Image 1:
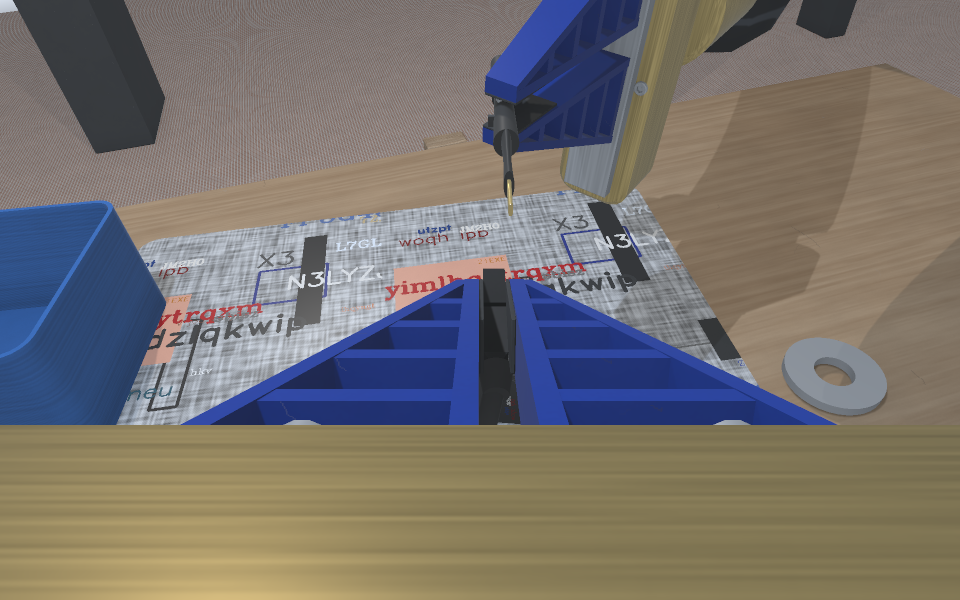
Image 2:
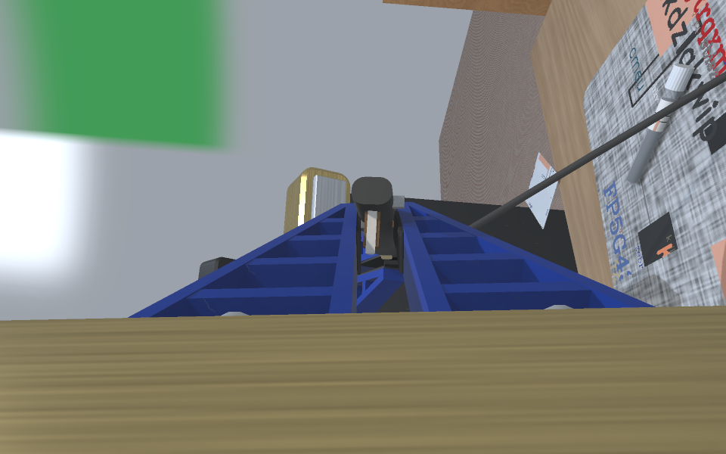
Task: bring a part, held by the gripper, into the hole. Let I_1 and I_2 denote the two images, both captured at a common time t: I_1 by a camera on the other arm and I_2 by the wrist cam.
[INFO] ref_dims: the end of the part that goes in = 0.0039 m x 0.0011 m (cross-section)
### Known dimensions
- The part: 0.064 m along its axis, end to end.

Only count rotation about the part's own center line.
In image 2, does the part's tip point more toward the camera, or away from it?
Away
